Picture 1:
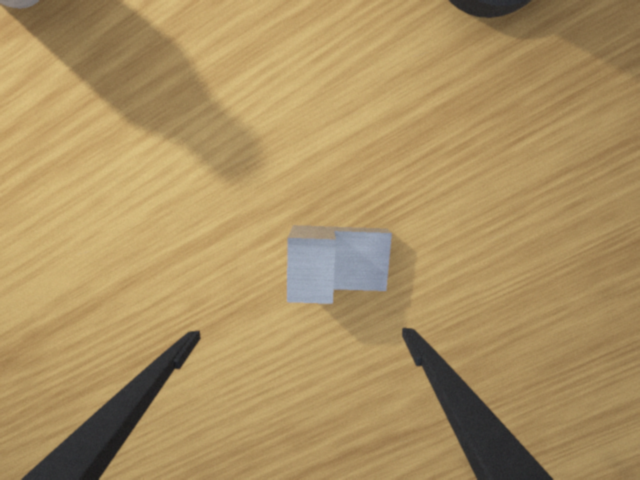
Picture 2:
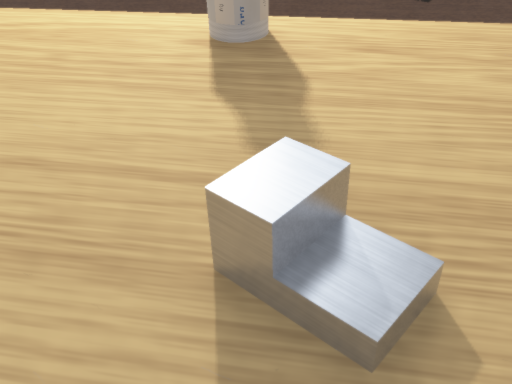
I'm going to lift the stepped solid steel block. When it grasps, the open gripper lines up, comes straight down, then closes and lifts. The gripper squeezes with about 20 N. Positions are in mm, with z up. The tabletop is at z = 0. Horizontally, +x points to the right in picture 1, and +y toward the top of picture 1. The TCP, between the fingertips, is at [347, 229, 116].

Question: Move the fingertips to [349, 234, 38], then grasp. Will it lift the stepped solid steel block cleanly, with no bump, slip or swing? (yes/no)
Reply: yes

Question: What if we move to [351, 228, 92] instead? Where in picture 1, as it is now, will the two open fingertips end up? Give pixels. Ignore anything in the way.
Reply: [225, 310] and [397, 308]

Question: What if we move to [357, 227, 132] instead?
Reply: [211, 358] and [435, 355]
